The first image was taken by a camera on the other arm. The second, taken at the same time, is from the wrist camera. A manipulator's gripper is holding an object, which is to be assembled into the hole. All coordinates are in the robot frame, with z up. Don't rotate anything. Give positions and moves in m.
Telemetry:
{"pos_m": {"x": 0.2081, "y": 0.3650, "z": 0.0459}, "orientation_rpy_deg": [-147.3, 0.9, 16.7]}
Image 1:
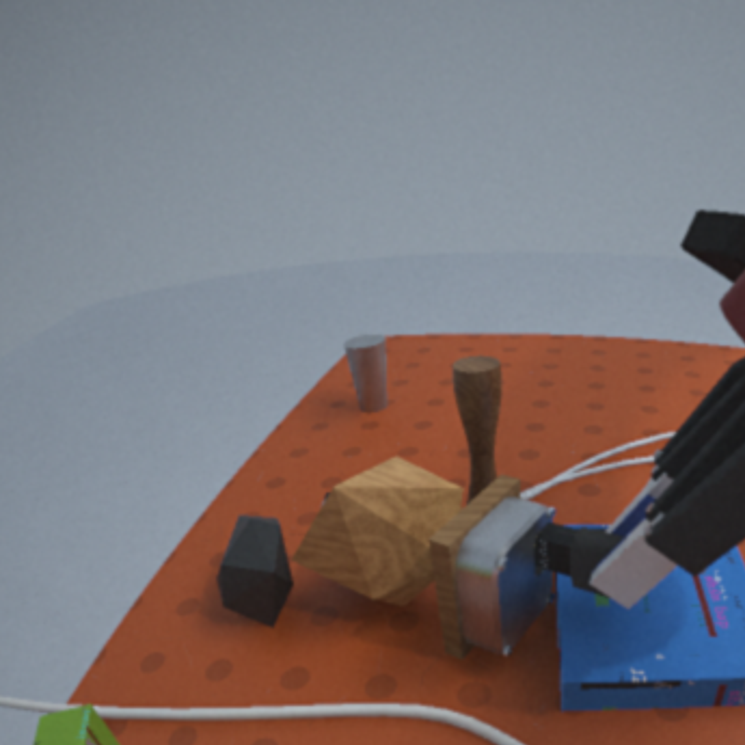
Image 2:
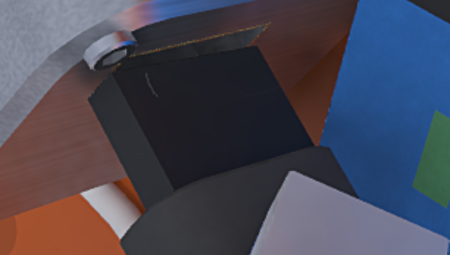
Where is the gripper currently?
{"x": 0.2081, "y": 0.3650, "z": 0.0459}
